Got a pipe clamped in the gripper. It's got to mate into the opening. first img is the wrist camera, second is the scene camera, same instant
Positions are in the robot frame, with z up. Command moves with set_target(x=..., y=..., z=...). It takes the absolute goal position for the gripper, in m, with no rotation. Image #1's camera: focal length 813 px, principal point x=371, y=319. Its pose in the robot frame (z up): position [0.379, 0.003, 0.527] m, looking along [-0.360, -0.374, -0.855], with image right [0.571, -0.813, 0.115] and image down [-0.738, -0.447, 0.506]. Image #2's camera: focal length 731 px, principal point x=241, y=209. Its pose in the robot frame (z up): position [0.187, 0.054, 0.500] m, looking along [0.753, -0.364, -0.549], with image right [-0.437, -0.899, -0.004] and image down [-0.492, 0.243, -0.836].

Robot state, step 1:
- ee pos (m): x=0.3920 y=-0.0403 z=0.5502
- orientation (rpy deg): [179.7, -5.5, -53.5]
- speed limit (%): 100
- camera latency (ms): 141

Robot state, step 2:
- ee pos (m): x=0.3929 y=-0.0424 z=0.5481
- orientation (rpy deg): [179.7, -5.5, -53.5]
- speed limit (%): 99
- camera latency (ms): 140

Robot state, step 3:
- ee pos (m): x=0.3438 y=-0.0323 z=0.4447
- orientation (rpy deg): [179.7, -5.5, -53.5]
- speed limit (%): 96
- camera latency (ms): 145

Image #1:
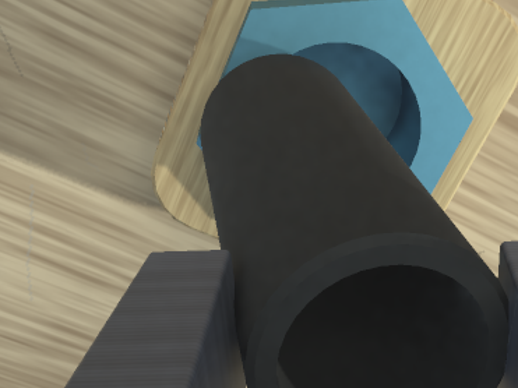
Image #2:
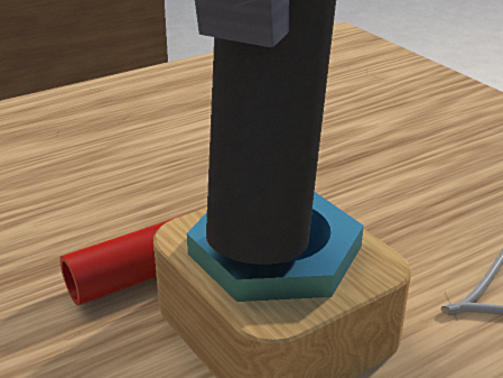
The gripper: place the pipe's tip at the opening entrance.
set_target(x=0.3493, y=-0.0414, z=0.4412)
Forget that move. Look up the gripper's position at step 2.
x=0.3929 y=-0.0424 z=0.5481
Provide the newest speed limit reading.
96%
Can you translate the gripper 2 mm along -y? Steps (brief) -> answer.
Now at x=0.3438 y=-0.0323 z=0.4447
Move by x=0.0000 y=-0.0020 z=0.0000
x: 0.3438 + 0.0000 = 0.3438
y: -0.0323 - 0.0020 = -0.0343
z: 0.4447 + 0.0000 = 0.4447
Final answer: set_target(x=0.3438, y=-0.0343, z=0.4447)
